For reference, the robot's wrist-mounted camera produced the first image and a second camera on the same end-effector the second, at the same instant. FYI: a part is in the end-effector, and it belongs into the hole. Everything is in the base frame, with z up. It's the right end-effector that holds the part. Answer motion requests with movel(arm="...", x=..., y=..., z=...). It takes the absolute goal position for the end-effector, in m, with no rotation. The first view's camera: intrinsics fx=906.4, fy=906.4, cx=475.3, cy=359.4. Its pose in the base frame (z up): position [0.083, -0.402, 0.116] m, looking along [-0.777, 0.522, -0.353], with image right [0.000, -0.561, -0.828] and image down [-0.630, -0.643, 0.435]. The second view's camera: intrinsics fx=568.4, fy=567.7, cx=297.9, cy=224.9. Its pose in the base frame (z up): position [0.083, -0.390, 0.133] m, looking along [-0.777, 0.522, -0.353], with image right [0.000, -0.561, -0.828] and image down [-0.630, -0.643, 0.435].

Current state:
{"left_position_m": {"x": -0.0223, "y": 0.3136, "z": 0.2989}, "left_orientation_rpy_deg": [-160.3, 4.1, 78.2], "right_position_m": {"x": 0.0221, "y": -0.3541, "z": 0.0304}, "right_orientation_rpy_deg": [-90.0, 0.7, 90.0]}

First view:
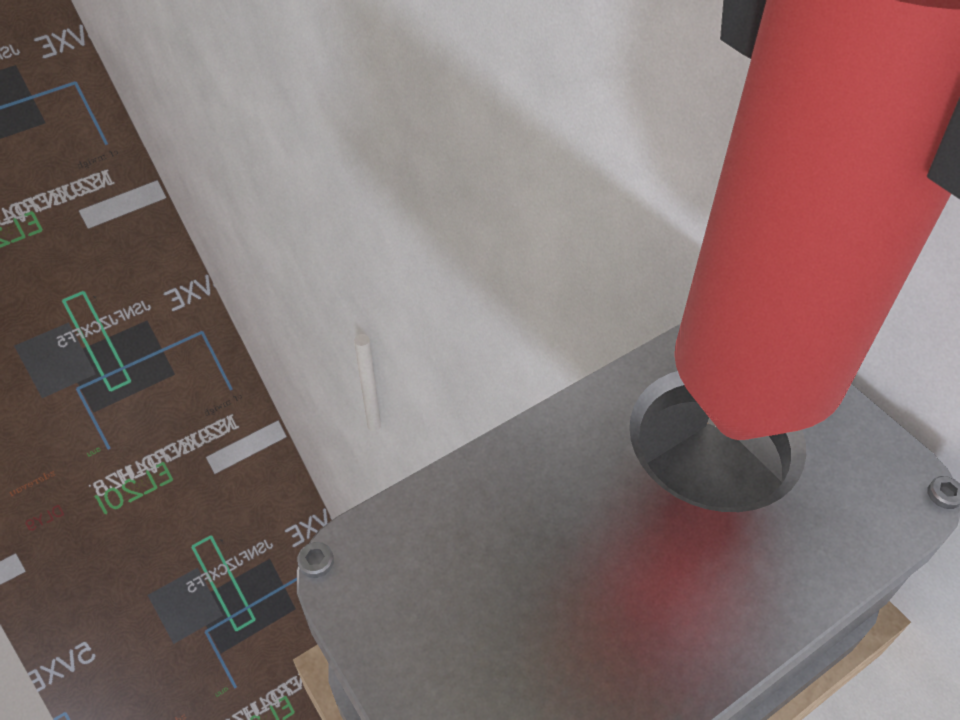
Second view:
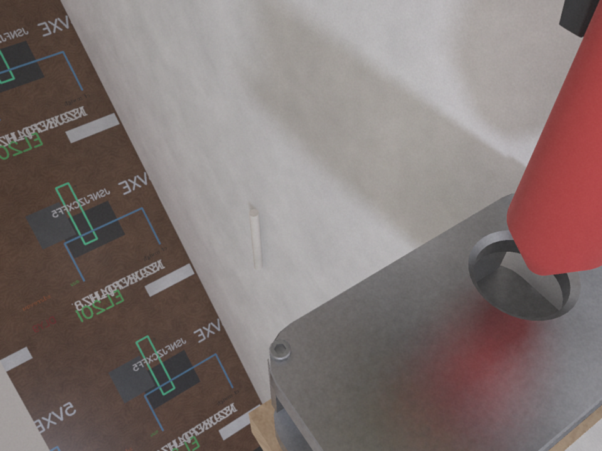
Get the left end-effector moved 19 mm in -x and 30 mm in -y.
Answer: movel(arm="left", x=-0.0413, y=0.2836, z=0.2989)
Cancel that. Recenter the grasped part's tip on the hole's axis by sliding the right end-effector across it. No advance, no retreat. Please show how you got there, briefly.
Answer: Now at {"x": 0.0221, "y": -0.3541, "z": 0.0304}
Move by {"x": 0.0000, "y": 0.0027, "z": -0.0002}
x: 0.0221 + 0.0000 = 0.0221
y: -0.3541 + 0.0027 = -0.3514
z: 0.0304 - 0.0002 = 0.0302
Answer: movel(arm="right", x=0.0221, y=-0.3514, z=0.0302)
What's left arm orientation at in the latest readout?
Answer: [-160.3, 4.1, 78.2]
